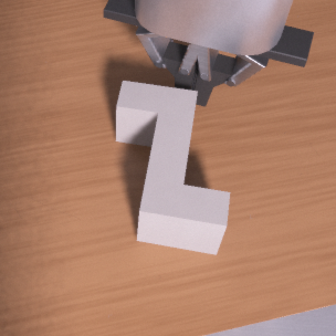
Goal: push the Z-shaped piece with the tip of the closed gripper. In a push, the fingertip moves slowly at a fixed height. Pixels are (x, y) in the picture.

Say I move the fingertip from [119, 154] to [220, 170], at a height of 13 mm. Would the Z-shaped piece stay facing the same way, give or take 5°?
No.
